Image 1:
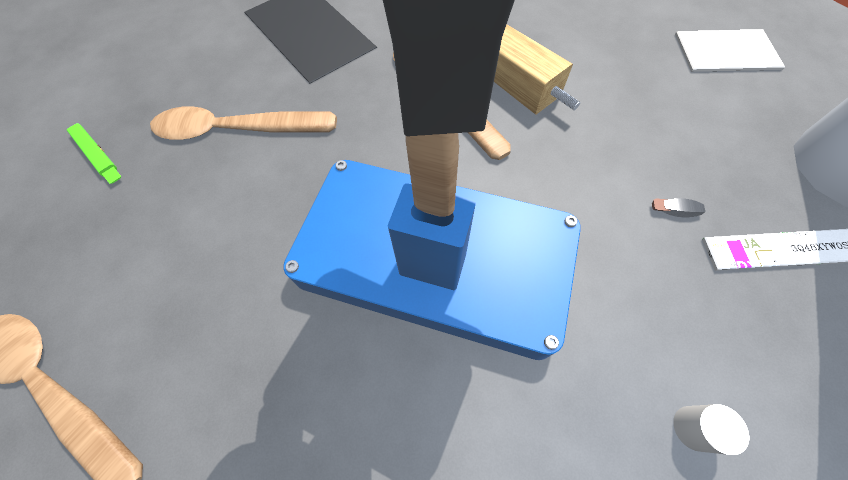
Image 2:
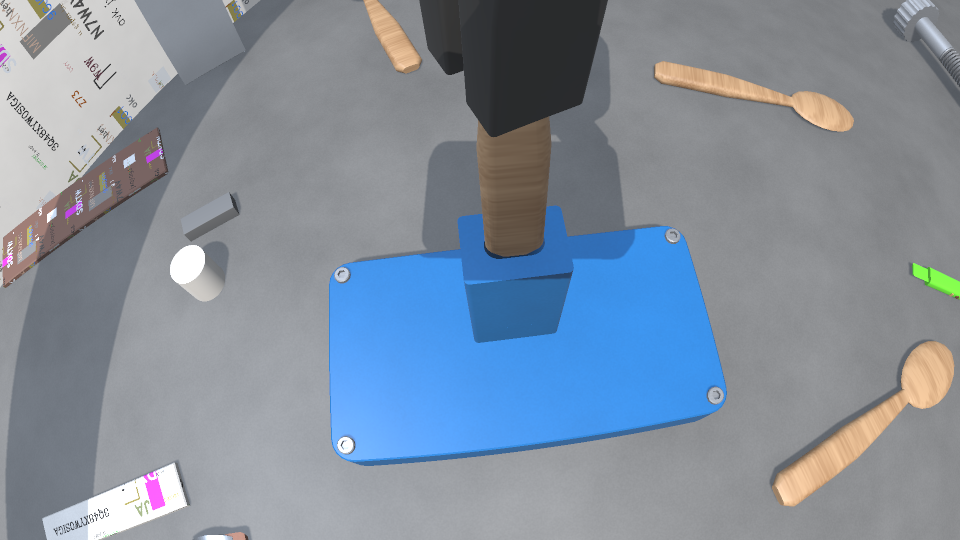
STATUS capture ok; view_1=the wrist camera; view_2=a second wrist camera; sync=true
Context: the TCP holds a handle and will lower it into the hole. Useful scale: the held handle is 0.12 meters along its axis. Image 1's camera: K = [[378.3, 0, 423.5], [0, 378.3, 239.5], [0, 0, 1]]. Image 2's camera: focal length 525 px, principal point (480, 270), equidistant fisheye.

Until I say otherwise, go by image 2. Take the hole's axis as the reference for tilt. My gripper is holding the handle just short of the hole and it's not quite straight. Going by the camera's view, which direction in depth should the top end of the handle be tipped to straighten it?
Toward the camera

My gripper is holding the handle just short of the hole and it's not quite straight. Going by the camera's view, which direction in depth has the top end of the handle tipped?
Away from the camera

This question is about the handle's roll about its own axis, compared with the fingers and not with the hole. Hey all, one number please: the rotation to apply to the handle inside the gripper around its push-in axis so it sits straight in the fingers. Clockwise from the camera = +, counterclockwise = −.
-21°

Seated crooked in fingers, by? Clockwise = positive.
+21°

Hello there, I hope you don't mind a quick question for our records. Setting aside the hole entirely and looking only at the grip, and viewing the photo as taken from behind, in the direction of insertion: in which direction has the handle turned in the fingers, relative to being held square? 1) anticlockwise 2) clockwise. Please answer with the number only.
2

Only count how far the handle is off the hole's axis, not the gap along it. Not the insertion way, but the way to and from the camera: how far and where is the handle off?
1.7 mm too close to the camera

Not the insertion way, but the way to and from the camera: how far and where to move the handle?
1.7 mm farther from the camera

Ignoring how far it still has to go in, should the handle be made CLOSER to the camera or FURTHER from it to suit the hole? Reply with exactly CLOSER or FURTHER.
FURTHER
